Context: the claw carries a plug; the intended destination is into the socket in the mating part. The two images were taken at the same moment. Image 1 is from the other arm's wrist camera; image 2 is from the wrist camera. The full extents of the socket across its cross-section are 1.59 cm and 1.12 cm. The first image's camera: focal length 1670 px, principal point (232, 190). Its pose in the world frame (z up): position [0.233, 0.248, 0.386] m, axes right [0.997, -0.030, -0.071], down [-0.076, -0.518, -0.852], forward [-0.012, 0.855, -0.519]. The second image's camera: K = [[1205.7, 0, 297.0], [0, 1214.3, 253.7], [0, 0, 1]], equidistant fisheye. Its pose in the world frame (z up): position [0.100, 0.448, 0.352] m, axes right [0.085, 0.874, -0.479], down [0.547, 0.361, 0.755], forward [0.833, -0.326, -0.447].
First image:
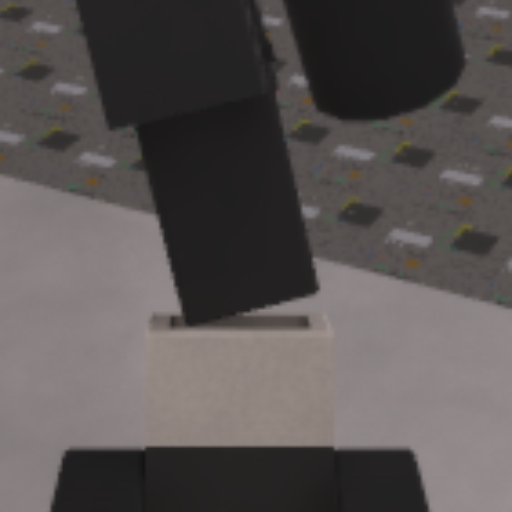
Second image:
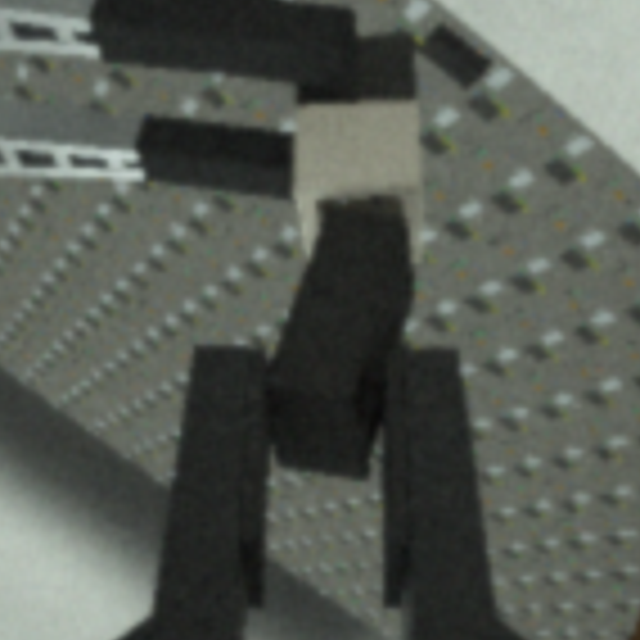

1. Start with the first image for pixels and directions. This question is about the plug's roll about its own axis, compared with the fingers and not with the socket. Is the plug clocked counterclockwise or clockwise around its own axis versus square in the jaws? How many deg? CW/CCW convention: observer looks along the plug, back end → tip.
Counterclockwise, 8°
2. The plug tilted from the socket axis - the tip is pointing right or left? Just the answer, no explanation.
Right
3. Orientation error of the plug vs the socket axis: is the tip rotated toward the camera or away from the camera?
Away
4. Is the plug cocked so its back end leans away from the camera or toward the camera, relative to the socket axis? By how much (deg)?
Toward, 15°
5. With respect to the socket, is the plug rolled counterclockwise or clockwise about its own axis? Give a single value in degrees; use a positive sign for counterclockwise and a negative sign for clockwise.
5
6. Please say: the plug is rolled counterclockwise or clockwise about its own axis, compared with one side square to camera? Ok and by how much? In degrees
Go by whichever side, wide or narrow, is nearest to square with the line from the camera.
Counterclockwise, 2°
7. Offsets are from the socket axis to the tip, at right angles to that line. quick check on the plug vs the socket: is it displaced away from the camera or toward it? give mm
away from the camera, 1.3 mm
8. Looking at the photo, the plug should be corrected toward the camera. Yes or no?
Yes
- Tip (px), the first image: (247, 294)
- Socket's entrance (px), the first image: (239, 322)
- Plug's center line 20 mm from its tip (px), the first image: (208, 131)
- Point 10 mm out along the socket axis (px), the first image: (239, 234)
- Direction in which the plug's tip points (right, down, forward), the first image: [0.22, 0.93, 0.30]
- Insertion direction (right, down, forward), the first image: [0.00, 1.00, 0.06]
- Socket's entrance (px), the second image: (361, 228)
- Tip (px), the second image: (372, 251)
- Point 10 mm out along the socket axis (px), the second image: (363, 296)
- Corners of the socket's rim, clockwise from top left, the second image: (314, 198), (403, 194), (405, 256), (323, 259)
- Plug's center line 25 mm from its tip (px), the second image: (322, 406)
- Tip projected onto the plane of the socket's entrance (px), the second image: (371, 231)
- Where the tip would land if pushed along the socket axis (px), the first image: (247, 320)
